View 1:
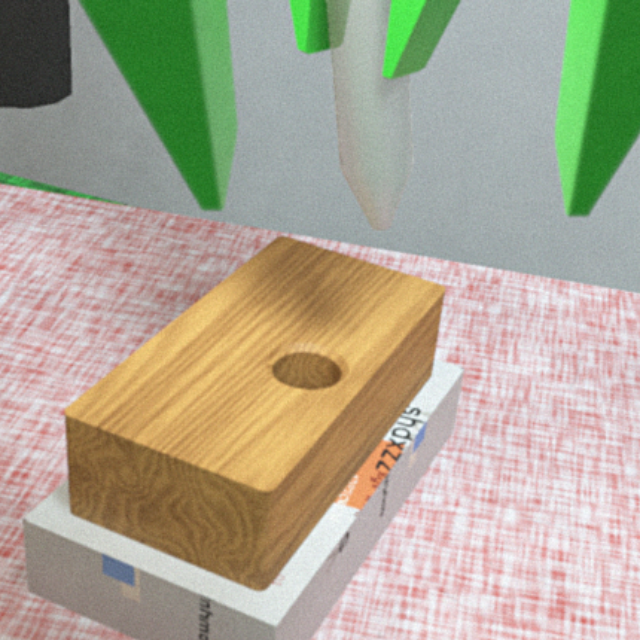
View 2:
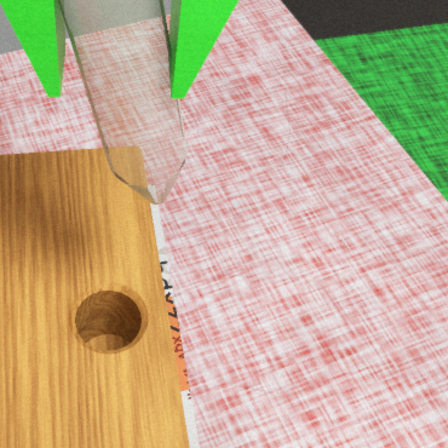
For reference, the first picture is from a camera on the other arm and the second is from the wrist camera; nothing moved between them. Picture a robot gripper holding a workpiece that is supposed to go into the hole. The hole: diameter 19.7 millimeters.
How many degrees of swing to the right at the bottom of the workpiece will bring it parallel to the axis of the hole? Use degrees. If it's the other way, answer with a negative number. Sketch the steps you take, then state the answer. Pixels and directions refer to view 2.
Bottom at (157, 197)
50 mm back along its center line: (122, 48)
If it were straight, that would be at (172, 46)
The difference has a component of 49.7 px to the left
At about 5.02 px/mm, that's 49.7 / 5.02 = 9.9 mm
Its tail end leans asin(9.9 / 50) = 11° that way, so its bottom points to the right
=> -11
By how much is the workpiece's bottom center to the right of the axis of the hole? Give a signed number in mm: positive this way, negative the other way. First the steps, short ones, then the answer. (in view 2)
Bottom at (157, 197), hole at (108, 316)
Gap along the axis ≈ 43.9 mm
Pushed straight in, it lands at (149, 283)
Its miss has a component of 38.8 px to the right
Scale that way ≈ 3.34 px/mm
Offset = 38.8 / 3.34 = 11.6 mm
=> 11.6
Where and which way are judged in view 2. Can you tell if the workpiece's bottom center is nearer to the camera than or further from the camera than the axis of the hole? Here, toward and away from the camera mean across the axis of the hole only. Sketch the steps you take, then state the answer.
View 2: bottom at (157, 197), hole at (108, 316)
View 1: bottom at (381, 227), hole at (307, 365)
Let g be the gap along the axis, d the offset away from view 2's camera, and s the offset to the right in view 2
s ≈ 11.6 mm
In view 2 it looks 29.9 mm out along the axis: 0.46 g + 0.89 d - 0.05 s = 29.9
In view 1 it looks 38.3 mm out along the axis: 0.83 g + 0.47 d - 0.31 s = 38.3
Solving: g = 43.9 mm, d = 11.5 mm
=> Further
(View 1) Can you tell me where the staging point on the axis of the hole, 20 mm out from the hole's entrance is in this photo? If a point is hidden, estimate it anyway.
(312, 305)
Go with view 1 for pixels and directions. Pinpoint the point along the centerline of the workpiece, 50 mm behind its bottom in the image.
(368, 36)
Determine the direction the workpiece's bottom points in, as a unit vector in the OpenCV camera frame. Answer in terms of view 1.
[0.06, 0.89, 0.45]
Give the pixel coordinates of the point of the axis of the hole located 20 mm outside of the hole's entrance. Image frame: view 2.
(108, 282)
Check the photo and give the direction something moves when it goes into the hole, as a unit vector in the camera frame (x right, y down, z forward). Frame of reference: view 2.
[0.00, 0.62, 0.79]
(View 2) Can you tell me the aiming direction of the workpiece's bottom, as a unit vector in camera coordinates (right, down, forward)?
[0.19, 0.61, 0.77]
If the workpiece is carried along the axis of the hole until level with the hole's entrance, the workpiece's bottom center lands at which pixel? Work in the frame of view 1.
(364, 363)
